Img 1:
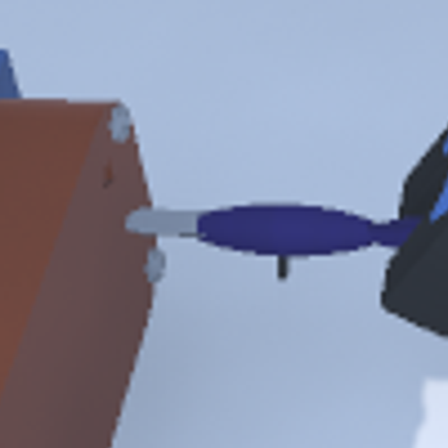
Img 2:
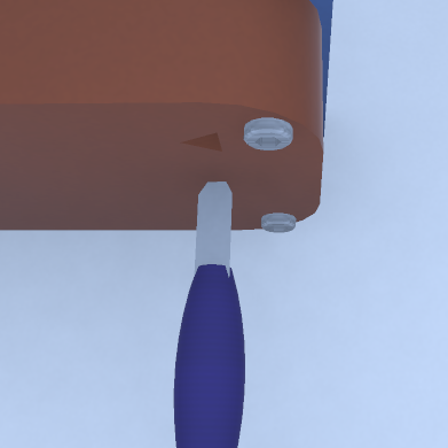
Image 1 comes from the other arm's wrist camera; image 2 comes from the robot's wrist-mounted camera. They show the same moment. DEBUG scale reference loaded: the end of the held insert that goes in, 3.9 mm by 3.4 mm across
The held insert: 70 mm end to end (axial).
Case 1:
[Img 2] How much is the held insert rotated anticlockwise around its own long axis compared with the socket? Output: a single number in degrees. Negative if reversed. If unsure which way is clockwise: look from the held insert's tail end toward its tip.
-24.3

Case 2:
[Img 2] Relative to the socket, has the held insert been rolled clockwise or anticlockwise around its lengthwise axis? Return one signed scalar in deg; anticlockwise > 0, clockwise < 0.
-24.3

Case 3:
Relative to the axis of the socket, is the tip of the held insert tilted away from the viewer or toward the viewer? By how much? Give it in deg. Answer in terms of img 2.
0.0°

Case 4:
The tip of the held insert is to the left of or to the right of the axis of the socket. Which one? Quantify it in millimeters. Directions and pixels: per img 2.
right, 1.4 mm

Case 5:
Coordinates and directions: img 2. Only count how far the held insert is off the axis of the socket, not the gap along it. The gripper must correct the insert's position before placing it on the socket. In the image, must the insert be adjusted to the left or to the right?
To the left

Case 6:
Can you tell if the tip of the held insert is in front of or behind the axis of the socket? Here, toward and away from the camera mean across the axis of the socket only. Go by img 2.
behind

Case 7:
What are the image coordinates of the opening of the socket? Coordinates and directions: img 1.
(108, 175)

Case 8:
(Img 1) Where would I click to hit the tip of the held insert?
(127, 224)

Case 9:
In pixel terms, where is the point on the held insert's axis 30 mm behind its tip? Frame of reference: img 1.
(348, 232)

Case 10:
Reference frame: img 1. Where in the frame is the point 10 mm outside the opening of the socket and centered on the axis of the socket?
(183, 177)

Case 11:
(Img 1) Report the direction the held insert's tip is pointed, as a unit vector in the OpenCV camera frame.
[-1.00, -0.03, 0.04]

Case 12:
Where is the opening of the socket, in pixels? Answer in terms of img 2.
(206, 142)

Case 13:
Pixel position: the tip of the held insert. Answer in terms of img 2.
(218, 183)

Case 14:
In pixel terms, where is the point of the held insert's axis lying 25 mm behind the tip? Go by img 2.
(208, 412)

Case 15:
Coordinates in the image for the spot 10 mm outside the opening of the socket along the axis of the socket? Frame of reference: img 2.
(201, 237)

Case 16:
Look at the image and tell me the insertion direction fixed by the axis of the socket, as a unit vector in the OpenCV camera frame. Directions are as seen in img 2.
[0.01, -0.94, 0.33]

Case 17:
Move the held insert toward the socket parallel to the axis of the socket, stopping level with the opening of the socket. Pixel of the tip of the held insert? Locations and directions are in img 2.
(218, 177)

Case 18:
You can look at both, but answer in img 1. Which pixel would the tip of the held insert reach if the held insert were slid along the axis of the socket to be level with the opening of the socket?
(121, 224)

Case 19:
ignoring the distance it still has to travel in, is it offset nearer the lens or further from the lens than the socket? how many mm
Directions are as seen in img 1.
further from the lens, 7.1 mm
